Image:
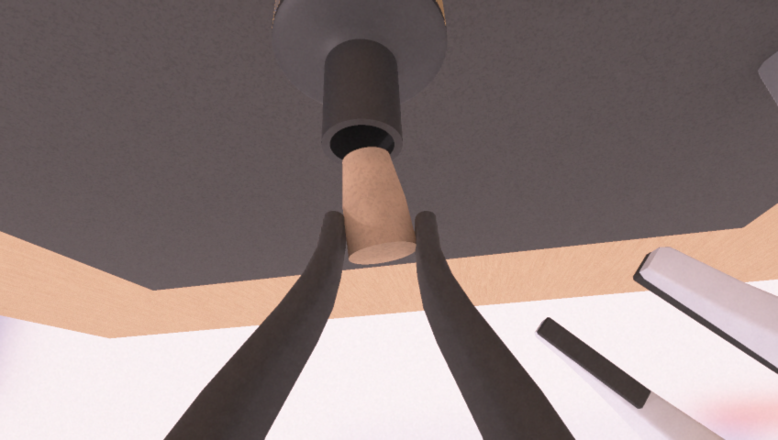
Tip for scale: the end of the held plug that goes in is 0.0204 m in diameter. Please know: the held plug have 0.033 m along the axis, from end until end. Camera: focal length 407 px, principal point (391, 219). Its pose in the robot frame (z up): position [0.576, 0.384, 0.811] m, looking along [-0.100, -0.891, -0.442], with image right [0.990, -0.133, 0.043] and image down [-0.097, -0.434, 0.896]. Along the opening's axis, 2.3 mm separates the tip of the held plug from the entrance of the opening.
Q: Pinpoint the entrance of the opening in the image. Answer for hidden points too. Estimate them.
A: (362, 145)
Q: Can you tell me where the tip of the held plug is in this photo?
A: (366, 159)
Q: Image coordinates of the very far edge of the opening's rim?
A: (362, 164)
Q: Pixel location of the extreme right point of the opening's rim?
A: (394, 145)
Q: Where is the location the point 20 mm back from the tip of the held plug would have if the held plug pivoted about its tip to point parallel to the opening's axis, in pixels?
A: (367, 212)
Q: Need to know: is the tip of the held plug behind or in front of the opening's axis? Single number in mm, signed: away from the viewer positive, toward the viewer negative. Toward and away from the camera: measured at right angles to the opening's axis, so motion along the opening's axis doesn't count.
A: +4.8
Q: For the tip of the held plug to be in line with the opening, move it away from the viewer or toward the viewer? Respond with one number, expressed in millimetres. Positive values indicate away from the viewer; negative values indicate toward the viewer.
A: -4.8
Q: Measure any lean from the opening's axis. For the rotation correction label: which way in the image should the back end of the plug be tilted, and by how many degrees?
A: Left, 8°
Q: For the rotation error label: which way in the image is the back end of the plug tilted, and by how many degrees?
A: Right, 8°
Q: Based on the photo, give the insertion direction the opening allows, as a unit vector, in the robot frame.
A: [0.00, 0.00, -1.00]
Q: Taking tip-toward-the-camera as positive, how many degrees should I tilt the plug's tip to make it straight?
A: -6 degrees
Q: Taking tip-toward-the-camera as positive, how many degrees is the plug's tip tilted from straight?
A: 6 degrees
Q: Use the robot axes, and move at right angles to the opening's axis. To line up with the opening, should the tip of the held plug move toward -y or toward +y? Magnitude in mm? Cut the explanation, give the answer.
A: 5.0 mm +y
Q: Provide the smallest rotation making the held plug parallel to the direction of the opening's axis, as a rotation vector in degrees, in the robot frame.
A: [-7, -7, 0]
